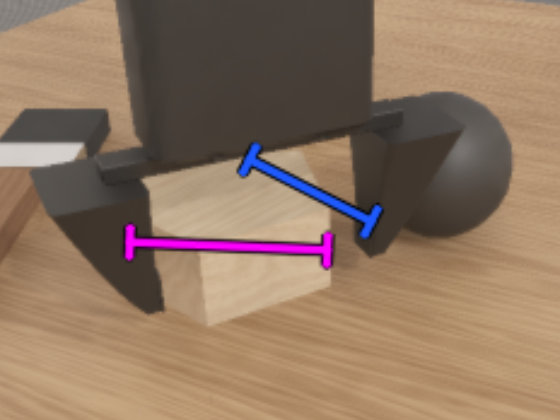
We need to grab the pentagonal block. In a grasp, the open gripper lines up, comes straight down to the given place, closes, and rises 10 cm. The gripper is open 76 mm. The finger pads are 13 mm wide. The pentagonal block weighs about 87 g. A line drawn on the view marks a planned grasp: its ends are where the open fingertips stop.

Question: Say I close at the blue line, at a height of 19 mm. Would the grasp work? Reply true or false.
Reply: false
